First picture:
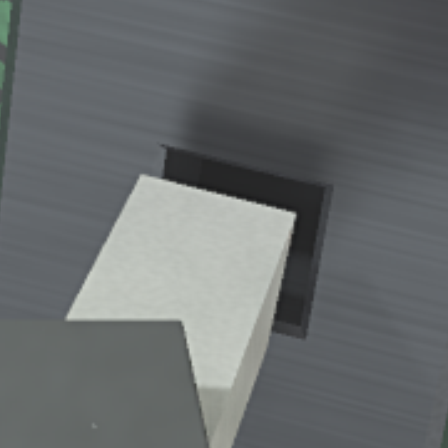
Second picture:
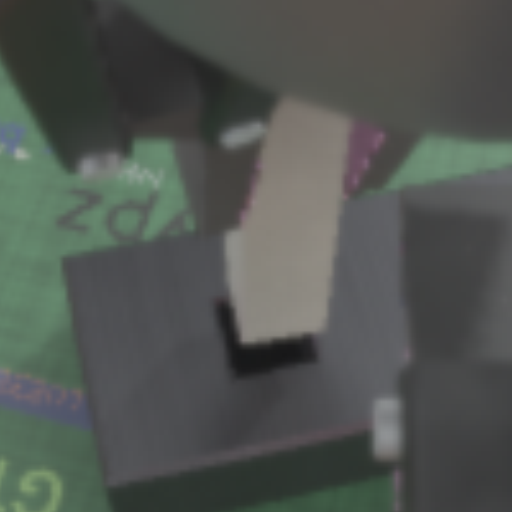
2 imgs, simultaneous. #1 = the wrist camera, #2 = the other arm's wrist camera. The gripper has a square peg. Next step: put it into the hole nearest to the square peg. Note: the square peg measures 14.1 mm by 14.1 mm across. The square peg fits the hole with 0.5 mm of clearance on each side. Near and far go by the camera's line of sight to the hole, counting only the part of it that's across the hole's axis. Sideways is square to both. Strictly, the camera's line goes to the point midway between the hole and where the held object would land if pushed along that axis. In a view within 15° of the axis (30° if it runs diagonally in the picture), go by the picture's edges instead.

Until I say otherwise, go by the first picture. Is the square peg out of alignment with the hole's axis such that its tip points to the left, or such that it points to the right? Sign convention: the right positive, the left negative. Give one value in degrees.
-2
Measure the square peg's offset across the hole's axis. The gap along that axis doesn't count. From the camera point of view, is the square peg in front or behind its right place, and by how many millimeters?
In front, 1.5 mm
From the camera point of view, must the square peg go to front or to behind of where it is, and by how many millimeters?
To behind, 1.5 mm
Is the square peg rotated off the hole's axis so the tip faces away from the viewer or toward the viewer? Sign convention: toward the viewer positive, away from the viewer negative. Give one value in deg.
-2
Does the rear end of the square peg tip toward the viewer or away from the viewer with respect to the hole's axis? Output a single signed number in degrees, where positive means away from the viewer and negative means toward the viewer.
-2
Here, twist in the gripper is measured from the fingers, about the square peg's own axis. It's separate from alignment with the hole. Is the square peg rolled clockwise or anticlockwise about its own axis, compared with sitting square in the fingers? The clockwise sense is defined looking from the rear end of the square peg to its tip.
clockwise
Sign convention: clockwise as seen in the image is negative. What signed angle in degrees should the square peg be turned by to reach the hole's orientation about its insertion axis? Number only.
2
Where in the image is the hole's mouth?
(231, 242)
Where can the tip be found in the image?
(204, 262)
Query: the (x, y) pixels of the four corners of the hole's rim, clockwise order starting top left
(164, 152), (323, 191), (298, 330), (144, 291)
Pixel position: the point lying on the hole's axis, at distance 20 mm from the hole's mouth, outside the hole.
(177, 347)
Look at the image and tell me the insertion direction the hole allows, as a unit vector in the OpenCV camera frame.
[0.35, -0.40, 0.85]
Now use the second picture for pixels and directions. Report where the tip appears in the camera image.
(275, 300)
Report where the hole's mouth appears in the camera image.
(266, 329)
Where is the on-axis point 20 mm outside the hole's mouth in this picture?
(264, 270)
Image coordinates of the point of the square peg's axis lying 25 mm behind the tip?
(279, 225)
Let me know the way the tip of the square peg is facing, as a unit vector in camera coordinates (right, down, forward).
[-0.08, 0.58, 0.81]
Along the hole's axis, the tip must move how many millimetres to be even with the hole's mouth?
7.9 mm
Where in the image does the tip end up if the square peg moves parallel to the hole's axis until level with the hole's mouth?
(275, 323)
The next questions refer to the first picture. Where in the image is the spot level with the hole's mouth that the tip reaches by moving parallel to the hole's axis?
(225, 223)
